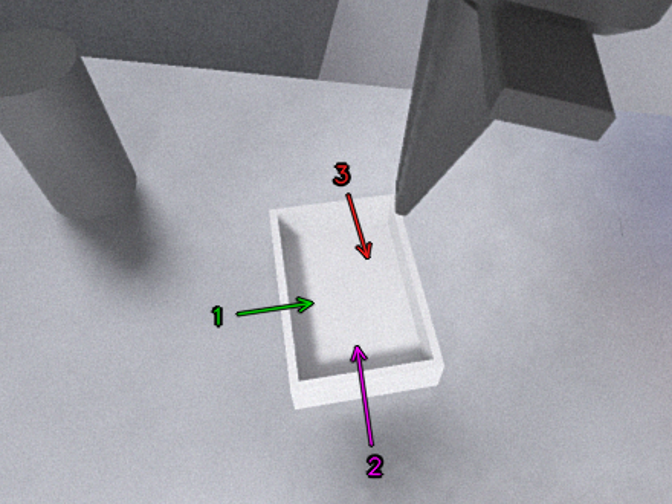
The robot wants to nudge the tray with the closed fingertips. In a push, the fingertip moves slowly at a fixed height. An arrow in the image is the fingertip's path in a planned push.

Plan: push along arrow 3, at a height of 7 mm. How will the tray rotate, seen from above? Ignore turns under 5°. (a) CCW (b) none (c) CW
c
